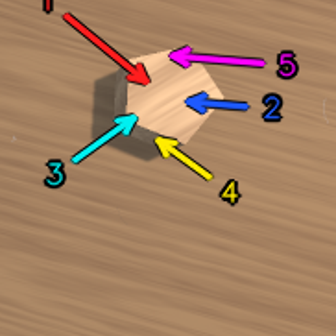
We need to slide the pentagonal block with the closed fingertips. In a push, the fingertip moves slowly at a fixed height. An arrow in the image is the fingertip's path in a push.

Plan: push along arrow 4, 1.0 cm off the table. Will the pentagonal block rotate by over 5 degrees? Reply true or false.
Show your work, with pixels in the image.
The push goes from [209, 177] to [158, 140].
In the image, it goes mostly left.
The center of mass is at [163, 98].
The push's line passes below the center of mass.
Pushing left, below the center of mass, turns it clockwise.
Answer: true
